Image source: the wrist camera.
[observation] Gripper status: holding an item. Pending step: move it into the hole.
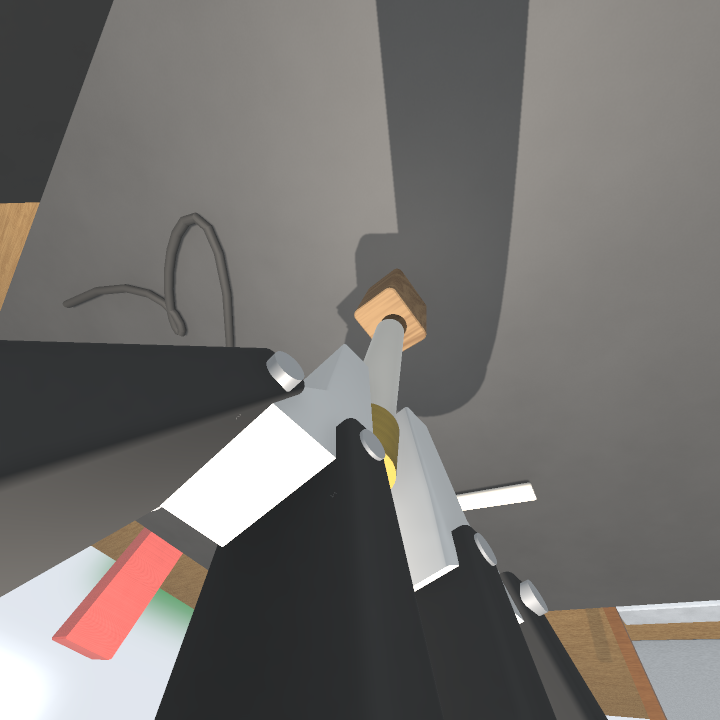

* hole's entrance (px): (393, 326)
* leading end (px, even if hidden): (389, 332)
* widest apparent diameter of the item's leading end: 26 px
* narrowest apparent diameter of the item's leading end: 24 px
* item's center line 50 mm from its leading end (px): (377, 382)
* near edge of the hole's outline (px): (396, 314)
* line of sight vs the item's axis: 19.9°
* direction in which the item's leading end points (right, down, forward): [0.17, -0.42, 0.89]
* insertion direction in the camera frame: [0.20, -0.50, 0.84]
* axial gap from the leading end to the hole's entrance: 17.3 mm
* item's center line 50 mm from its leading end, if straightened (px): (373, 393)
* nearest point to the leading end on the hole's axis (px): (390, 340)
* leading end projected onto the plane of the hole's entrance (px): (393, 318)
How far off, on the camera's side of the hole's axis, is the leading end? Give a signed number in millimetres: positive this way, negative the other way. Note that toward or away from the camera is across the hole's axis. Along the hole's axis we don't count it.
+4.4
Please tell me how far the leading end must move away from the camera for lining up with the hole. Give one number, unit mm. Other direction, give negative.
+4.4
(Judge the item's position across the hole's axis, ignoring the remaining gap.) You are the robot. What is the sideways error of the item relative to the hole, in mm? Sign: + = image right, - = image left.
-1.1 mm
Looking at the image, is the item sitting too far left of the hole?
Yes
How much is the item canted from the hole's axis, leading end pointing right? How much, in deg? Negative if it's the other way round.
-0.6
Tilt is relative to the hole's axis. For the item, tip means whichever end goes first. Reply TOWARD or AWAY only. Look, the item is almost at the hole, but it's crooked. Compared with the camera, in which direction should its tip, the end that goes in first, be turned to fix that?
TOWARD
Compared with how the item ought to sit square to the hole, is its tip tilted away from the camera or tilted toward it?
Away from the camera
